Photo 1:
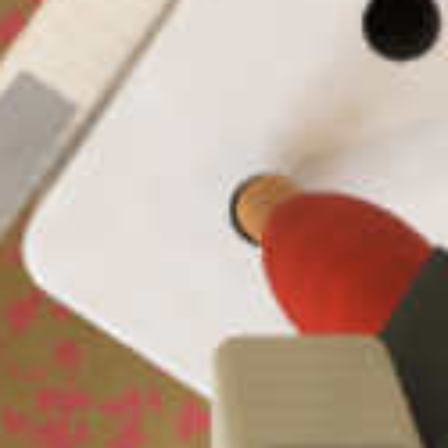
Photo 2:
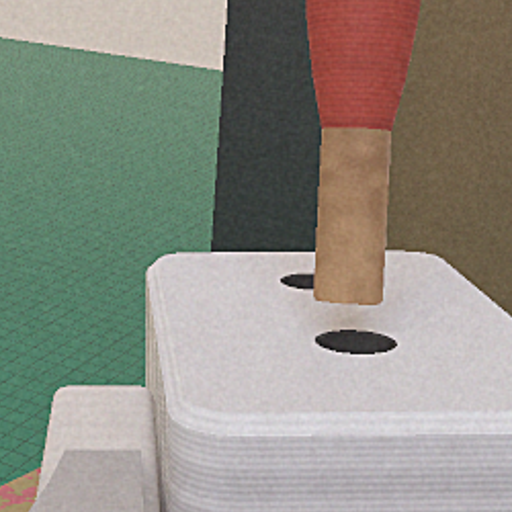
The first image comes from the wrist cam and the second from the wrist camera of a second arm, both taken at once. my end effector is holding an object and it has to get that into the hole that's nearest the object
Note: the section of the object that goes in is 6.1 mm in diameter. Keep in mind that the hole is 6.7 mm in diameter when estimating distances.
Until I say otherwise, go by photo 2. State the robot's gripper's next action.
Swing the object's tail end 11.4° toward the camera, pivoting on its tip. Shift the object 0.8 mm right and 1.0 mm toward the camera. Then slide it straight in.
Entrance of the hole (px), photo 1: (268, 210)
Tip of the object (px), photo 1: (270, 207)
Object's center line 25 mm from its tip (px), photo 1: (322, 252)
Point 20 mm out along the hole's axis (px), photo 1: (270, 275)
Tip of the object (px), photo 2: (347, 301)
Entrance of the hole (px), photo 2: (355, 341)
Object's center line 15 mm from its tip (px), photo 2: (356, 134)
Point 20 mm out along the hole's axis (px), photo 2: (363, 118)
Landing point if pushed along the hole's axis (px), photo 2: (346, 338)
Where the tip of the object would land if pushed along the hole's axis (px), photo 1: (269, 197)
